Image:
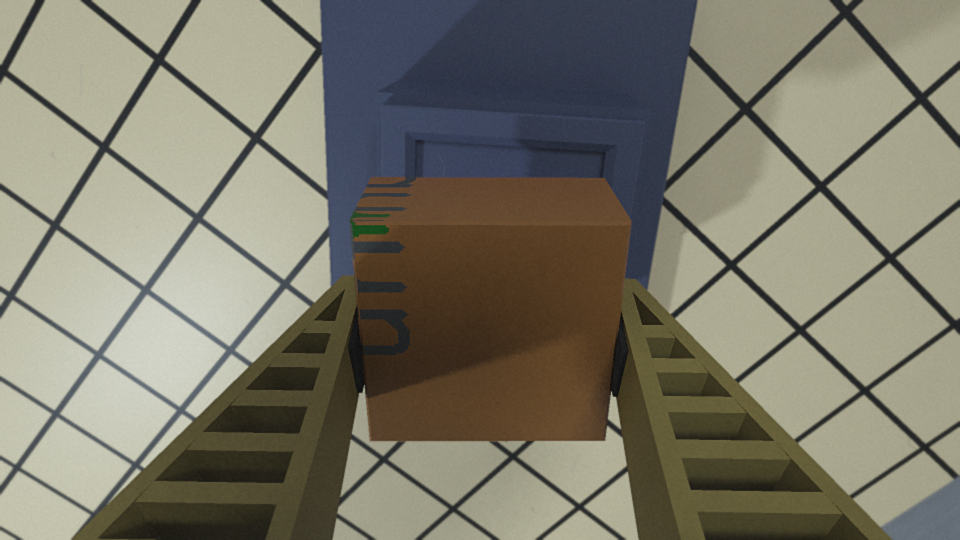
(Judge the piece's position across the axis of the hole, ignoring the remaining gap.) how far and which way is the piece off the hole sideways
2.9 mm left

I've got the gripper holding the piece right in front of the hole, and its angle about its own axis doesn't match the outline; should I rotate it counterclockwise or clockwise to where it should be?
Rotate it 3° clockwise.

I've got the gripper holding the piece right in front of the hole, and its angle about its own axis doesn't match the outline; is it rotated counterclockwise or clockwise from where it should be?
It's rotated 3° counterclockwise from where it should be.

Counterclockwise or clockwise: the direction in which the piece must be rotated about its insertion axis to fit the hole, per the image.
clockwise

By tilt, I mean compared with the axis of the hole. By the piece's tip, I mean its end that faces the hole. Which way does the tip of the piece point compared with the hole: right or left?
Left

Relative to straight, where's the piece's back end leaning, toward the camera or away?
It's leaning away from the camera.

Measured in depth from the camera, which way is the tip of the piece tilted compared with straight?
Toward the camera

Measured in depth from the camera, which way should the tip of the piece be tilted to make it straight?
Away from the camera
